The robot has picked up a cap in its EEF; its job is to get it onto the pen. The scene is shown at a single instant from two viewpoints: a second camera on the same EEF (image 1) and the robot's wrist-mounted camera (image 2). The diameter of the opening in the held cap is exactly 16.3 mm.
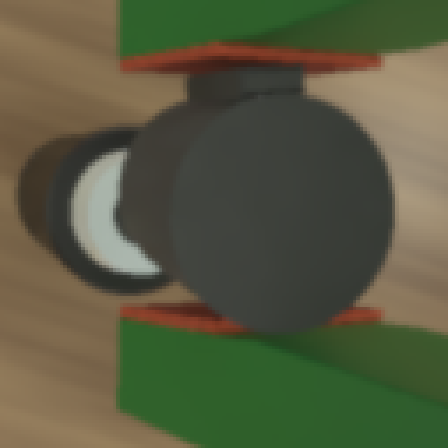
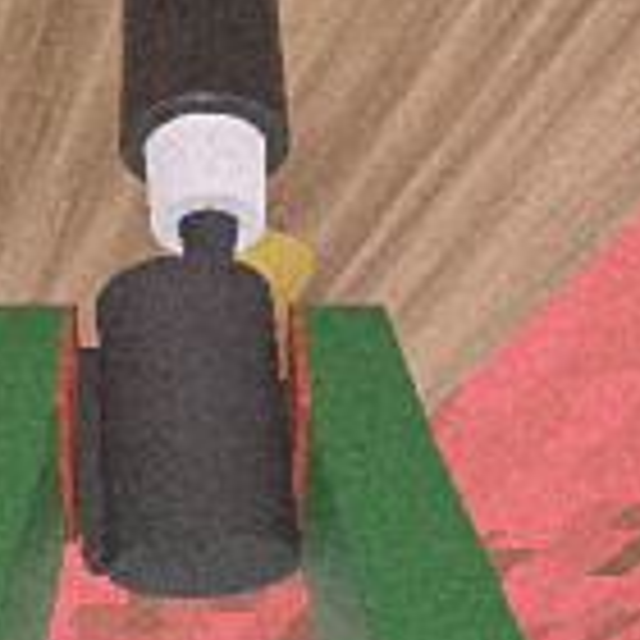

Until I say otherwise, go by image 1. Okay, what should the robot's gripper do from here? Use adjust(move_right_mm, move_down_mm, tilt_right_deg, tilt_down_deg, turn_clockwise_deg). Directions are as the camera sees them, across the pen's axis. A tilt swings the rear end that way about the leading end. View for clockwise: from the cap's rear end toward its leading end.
adjust(-4.9, 3.2, 0, -2, 0)
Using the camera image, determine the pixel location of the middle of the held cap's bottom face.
[208, 190]
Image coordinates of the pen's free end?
[155, 217]
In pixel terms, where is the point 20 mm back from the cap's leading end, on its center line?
[252, 204]
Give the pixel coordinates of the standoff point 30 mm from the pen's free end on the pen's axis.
[210, 233]
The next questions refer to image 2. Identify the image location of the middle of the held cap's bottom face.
[184, 299]
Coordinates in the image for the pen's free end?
[210, 280]
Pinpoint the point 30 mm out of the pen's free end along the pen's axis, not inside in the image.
[219, 522]
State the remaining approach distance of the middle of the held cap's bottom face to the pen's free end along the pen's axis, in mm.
5.4 mm
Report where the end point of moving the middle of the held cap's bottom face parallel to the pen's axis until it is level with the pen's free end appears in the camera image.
[183, 258]
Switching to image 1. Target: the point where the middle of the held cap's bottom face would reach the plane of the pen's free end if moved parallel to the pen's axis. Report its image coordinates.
[198, 188]
